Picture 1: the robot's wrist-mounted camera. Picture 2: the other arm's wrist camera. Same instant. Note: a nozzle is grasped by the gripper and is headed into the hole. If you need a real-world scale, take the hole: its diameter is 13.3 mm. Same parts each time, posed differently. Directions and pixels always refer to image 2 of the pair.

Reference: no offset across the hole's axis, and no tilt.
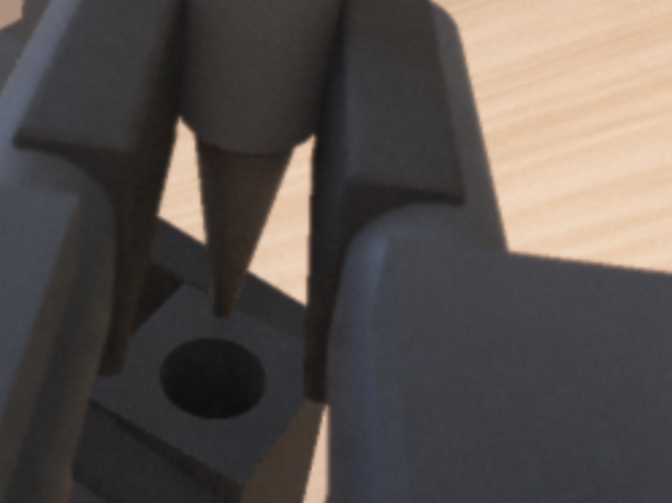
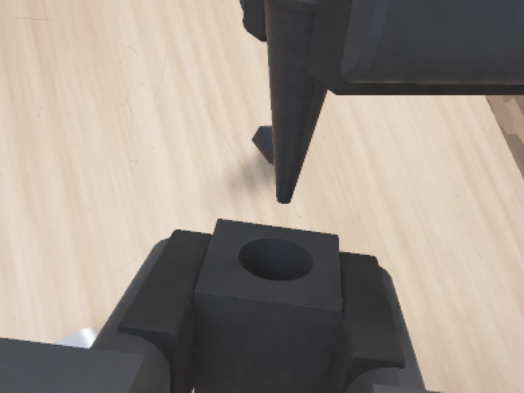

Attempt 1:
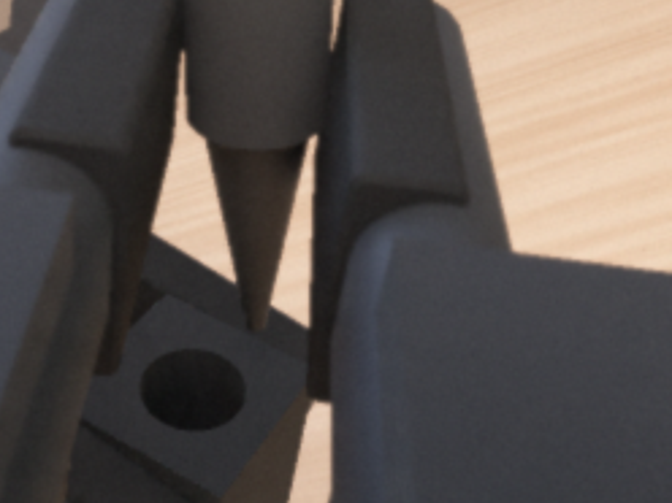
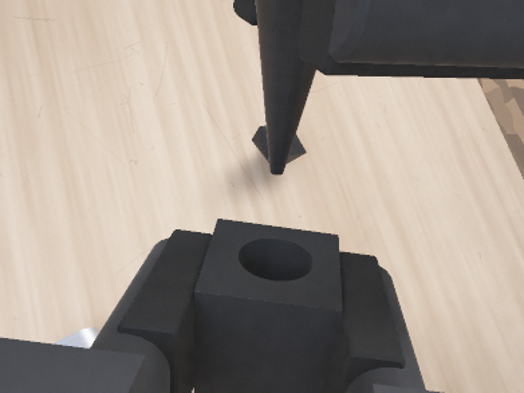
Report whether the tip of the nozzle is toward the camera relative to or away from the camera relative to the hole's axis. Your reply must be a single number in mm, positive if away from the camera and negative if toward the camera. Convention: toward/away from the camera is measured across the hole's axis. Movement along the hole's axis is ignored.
6.2

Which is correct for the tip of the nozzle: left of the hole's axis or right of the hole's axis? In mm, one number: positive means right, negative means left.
-1.7

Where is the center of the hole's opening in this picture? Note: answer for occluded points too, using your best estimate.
(276, 258)

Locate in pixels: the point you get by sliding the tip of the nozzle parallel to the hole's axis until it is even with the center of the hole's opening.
(268, 238)

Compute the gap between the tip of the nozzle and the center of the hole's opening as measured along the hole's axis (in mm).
13.1

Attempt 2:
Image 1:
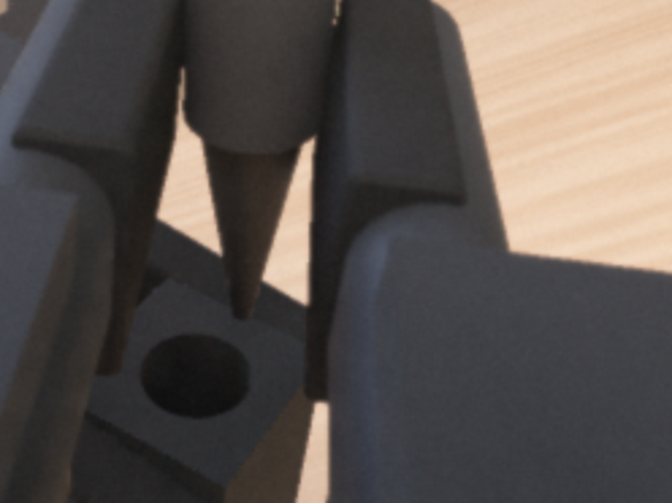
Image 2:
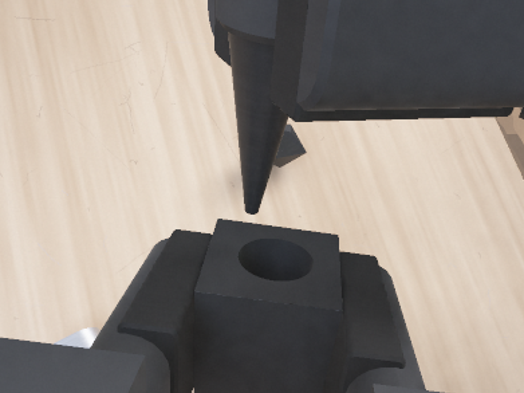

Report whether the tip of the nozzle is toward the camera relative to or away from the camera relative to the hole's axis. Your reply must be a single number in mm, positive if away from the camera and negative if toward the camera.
2.7

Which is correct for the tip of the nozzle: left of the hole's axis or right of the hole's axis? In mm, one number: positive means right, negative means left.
-5.1

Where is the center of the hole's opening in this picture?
(276, 258)

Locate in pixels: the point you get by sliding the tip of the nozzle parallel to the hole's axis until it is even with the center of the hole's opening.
(248, 247)

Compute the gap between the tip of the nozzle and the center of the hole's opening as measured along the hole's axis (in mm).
7.2
